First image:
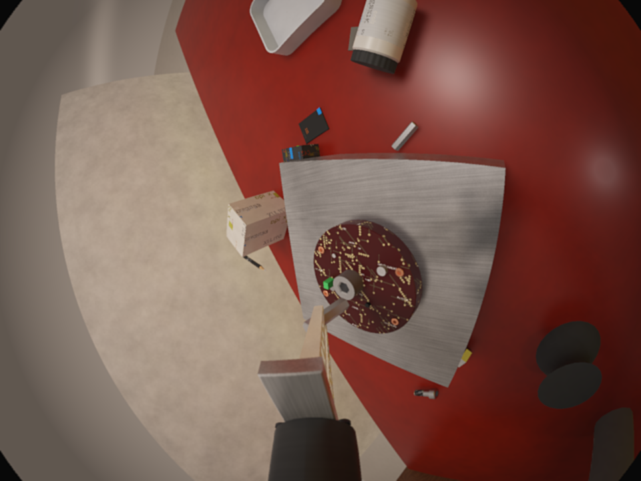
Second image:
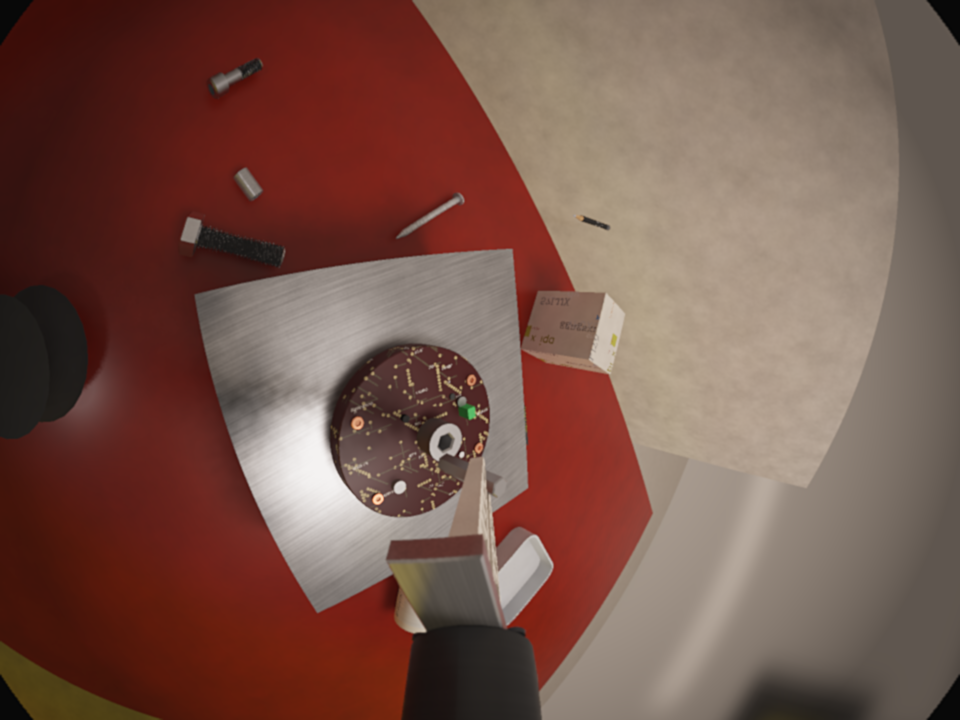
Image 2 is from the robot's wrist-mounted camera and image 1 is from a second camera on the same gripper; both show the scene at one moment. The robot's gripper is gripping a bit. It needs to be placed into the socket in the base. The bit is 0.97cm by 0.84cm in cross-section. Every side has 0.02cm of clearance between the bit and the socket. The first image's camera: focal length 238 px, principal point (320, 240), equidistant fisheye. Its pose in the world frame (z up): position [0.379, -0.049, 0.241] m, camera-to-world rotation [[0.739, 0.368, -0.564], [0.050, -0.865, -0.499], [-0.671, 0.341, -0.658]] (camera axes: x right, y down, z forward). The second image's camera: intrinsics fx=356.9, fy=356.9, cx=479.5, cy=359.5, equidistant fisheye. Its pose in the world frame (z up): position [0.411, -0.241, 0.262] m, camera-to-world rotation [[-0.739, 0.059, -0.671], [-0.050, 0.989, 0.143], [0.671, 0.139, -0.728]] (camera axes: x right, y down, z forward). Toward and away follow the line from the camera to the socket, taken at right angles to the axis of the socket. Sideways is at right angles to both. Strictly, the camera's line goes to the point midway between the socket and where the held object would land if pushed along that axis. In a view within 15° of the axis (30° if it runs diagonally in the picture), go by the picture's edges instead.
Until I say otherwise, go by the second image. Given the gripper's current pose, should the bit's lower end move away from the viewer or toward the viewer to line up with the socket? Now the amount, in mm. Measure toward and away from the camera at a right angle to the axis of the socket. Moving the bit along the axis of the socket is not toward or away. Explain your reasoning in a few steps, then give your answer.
The second image: tip at (443, 462), socket at (446, 442)
The first image: tip at (344, 302), socket at (343, 288)
Let g be the gap along the axis, d the offset away from the second image's camera, and s the offset downward in the second image
s ≈ 9.1 mm
In the second image it looks 3.3 mm out along the axis: 0.68 g + 0.74 d - 0.03 s = 3.3
In the first image it looks 8.9 mm across the axis (down is positive): -1.0 d + 0.06 s = 8.9
Solving: g = 14.3 mm, d = -8.4 mm
Final answer: Away, 8.4 mm
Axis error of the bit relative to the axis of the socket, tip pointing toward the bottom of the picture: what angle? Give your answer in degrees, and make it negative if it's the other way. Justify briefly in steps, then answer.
Tip at (443, 462)
30 mm back along its center line: (490, 483)
If it were straight, that would be at (486, 486)
The difference has a component of 3.9 px toward the top of the picture
At about 2.33 px/mm, that's 3.9 / 2.33 = 1.7 mm
Its tail end leans asin(1.7 / 30) = 3° that way, so its tip points toward the bottom of the picture
Final answer: 3
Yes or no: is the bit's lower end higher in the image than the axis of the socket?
No
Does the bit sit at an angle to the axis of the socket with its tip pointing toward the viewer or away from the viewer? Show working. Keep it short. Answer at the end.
If it were straight, the bit would be seen about 44° from end-on
It's seen about 47° from end-on
Its tail end leans 47 - 44 = 3° away from the viewer, so its tip points toward the viewer
Final answer: Toward
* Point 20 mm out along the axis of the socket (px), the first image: (326, 301)
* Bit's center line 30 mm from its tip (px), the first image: (313, 324)
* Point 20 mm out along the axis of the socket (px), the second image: (471, 455)
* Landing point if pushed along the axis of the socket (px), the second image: (427, 452)
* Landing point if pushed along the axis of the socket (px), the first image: (356, 293)
